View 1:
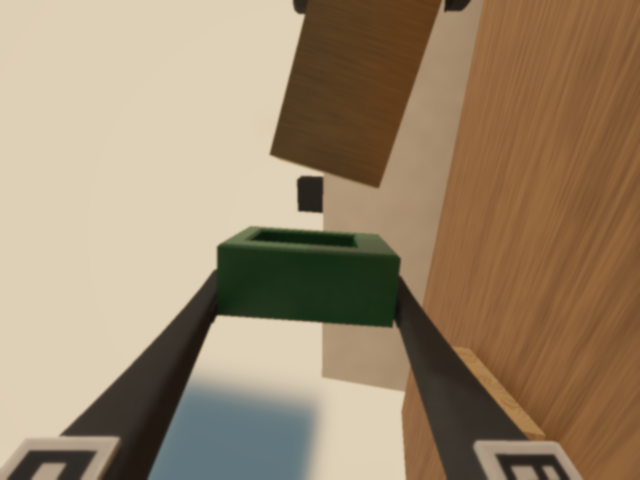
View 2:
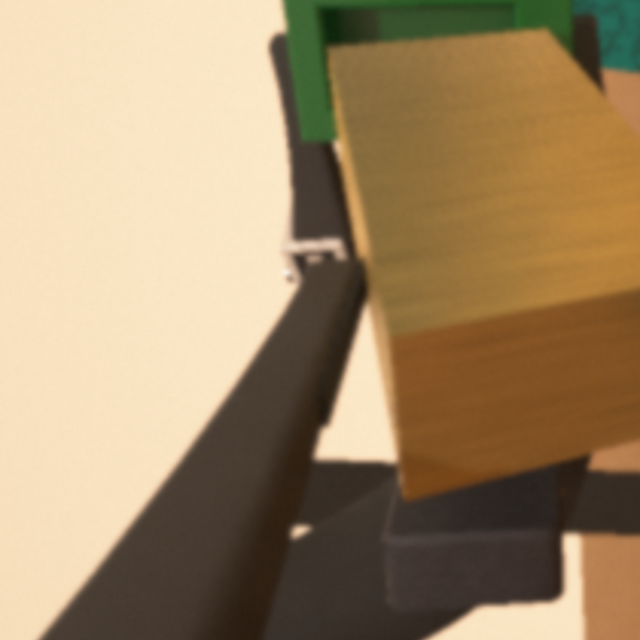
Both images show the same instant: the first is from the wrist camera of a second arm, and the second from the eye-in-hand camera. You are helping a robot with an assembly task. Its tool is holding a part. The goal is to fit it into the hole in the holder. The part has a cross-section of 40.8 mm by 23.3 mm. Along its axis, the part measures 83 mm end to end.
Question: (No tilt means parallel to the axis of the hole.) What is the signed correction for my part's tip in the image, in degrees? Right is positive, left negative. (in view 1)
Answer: 13°

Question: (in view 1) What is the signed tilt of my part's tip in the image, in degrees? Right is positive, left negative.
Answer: -13°

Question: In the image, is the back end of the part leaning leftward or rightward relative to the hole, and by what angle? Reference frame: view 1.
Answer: Rightward, 13°

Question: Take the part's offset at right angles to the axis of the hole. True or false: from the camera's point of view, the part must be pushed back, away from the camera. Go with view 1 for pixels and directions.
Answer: False

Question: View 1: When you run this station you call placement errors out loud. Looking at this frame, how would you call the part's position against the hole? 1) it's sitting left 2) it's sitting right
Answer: 2
